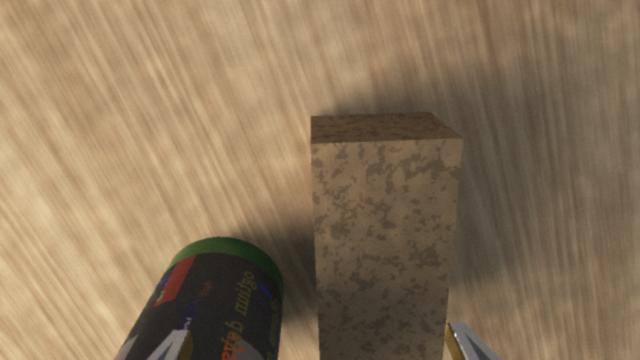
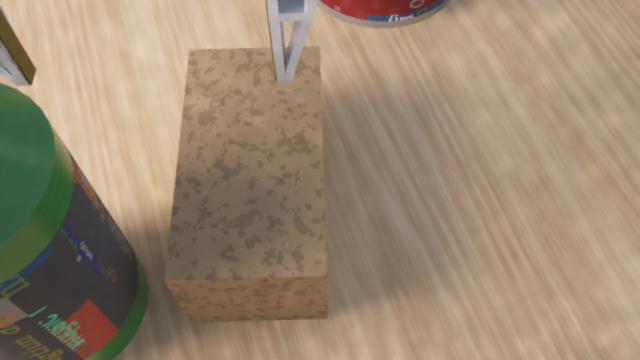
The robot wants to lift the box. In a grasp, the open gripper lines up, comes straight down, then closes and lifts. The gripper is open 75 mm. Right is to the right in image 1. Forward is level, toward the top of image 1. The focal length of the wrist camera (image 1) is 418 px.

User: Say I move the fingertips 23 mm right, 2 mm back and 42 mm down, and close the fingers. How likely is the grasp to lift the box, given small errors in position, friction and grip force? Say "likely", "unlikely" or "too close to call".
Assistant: too close to call

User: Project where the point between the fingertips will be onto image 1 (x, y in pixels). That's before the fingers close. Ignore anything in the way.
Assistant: [375, 263]

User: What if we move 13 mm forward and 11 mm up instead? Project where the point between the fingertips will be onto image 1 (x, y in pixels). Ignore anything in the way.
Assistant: [320, 324]

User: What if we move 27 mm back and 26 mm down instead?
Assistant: [318, 342]

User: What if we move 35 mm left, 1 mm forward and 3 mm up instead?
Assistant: [199, 341]

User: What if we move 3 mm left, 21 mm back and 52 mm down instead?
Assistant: [309, 290]
